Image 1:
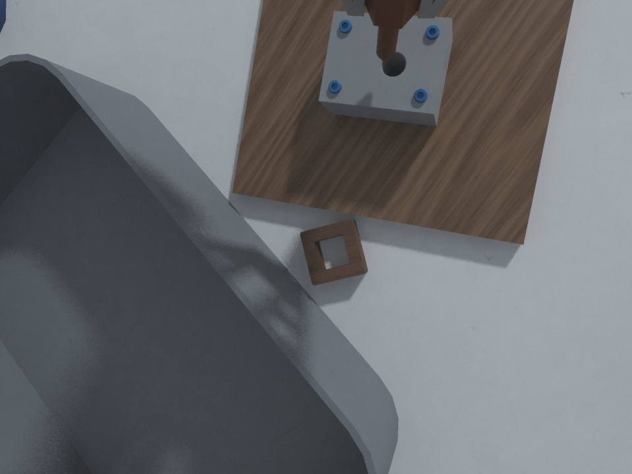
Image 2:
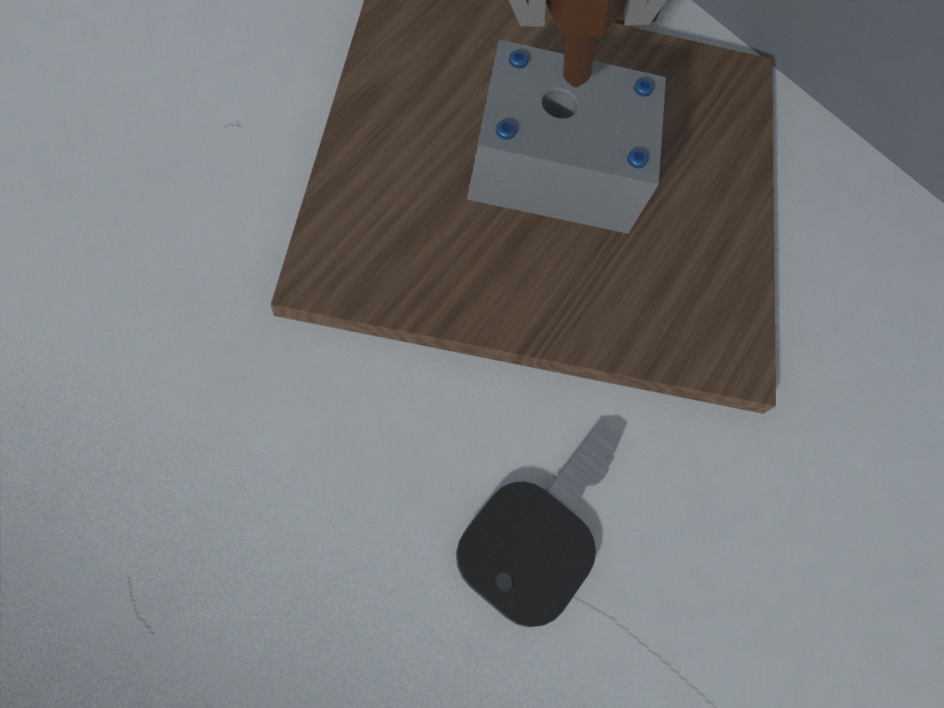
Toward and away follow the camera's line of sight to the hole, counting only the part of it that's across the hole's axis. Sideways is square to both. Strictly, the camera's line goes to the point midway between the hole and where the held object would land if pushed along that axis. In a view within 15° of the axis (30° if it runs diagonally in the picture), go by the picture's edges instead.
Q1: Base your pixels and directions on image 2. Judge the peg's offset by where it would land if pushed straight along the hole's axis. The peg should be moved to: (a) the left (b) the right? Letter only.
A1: a

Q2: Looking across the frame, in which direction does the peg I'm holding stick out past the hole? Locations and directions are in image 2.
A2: To the right.

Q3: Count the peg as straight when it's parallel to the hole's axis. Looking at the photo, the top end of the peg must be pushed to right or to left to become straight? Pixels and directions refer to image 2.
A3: right

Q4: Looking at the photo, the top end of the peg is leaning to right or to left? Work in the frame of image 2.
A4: left

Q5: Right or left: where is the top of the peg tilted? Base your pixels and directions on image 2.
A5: left

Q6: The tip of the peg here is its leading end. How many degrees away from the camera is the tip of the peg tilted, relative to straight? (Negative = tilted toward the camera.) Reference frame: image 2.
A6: 15°

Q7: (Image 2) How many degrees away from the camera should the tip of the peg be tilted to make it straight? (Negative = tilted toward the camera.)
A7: -15°

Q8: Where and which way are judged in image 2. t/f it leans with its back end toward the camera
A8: true
